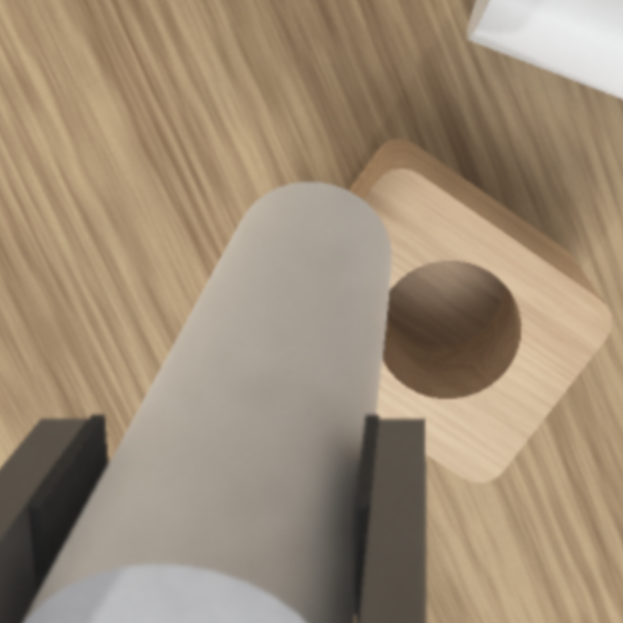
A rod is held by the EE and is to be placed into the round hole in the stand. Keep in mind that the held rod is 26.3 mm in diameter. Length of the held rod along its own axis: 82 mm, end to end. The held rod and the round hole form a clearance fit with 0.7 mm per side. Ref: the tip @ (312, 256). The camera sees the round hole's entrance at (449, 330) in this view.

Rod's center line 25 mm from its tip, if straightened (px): (298, 311)
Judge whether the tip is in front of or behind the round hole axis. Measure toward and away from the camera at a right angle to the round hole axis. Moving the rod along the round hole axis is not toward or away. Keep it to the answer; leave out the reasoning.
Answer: In front
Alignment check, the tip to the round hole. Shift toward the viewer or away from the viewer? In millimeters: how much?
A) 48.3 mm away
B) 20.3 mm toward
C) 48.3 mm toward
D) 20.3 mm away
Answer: D
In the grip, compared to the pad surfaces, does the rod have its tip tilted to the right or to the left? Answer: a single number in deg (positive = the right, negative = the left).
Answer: +1
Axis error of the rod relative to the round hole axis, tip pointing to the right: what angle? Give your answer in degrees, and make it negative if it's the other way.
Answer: +3
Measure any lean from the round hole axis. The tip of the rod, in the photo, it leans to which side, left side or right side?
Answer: right
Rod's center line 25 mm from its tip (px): (289, 332)
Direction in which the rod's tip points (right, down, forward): [0.01, -0.29, 0.96]
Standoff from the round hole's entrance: 17.7 mm
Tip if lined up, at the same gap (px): (456, 370)
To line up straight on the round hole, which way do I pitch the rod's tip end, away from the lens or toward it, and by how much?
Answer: Away from the lens, 7°
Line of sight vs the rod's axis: 26 degrees
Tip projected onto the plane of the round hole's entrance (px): (320, 228)
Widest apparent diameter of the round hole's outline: 146 px
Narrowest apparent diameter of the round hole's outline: 137 px
